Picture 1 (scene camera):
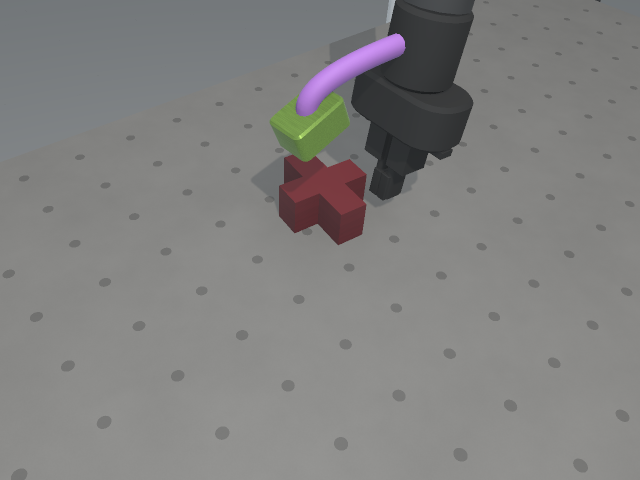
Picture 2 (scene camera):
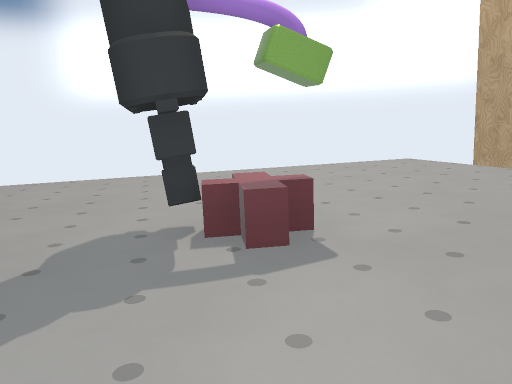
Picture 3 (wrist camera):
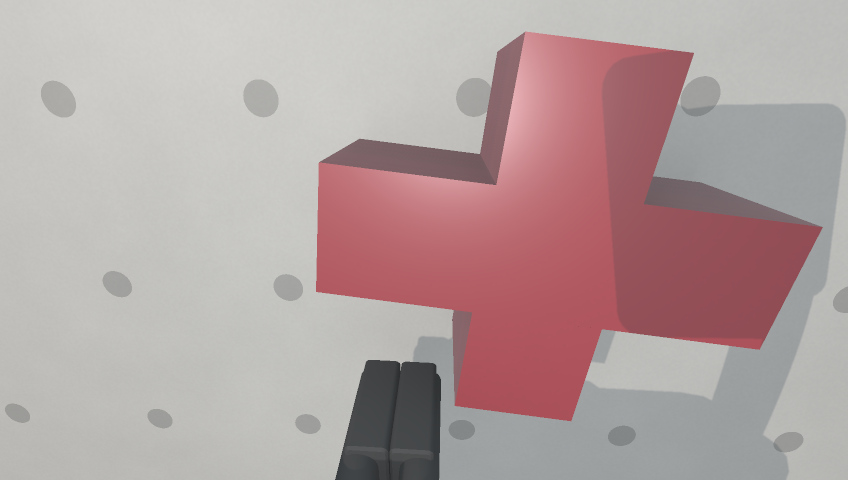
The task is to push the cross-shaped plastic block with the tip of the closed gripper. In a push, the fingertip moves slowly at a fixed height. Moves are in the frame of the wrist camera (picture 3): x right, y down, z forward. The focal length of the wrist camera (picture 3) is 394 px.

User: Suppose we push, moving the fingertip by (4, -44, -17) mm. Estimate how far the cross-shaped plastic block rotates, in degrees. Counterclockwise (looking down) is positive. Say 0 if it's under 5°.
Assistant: -23
